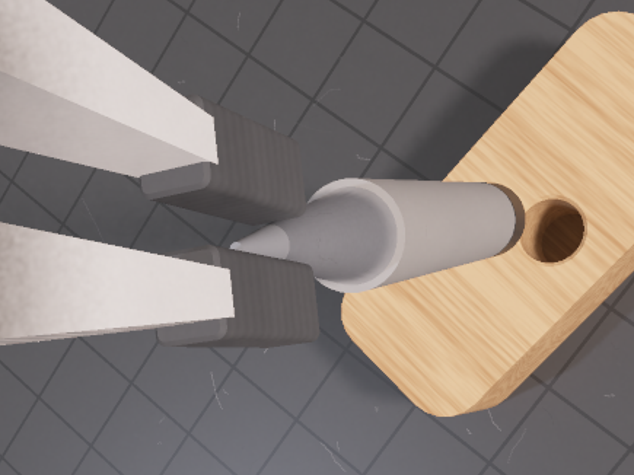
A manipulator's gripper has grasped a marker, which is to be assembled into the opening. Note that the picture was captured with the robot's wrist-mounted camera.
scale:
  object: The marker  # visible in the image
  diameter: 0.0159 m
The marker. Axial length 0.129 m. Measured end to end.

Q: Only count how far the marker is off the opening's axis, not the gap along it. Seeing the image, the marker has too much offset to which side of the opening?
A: The left
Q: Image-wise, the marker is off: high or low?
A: Low
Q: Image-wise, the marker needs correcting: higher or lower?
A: Higher
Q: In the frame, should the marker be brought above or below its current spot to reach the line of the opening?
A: Above
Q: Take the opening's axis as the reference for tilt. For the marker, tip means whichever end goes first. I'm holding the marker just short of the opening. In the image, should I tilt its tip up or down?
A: Down
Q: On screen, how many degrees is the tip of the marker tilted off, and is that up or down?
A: 8°, up
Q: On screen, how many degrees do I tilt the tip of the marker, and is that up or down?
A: 8°, down
